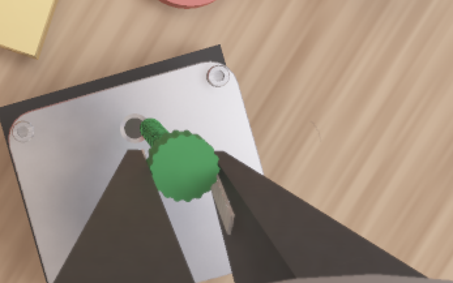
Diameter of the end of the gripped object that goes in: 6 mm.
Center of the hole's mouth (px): (135, 128)
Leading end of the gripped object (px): (149, 127)
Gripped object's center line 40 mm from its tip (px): (180, 163)
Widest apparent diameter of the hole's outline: 21 px
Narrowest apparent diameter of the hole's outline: 21 px
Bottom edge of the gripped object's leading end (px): (149, 138)
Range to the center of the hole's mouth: 20.0 cm
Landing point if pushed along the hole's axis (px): (143, 125)
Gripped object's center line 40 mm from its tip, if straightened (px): (169, 135)
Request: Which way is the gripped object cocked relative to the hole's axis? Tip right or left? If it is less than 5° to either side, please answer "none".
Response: none
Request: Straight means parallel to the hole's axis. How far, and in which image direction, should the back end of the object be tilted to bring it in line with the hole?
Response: 3.4° to the left
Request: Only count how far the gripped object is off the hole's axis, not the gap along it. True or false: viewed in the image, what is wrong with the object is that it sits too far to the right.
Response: True
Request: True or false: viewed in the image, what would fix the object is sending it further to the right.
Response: False
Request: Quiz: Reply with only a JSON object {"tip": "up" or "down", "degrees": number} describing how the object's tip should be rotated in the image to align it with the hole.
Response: {"tip": "down", "degrees": 8.4}
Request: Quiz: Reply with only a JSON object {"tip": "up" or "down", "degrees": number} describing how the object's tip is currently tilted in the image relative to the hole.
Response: {"tip": "up", "degrees": 8.4}
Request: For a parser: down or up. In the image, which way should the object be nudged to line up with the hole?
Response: down
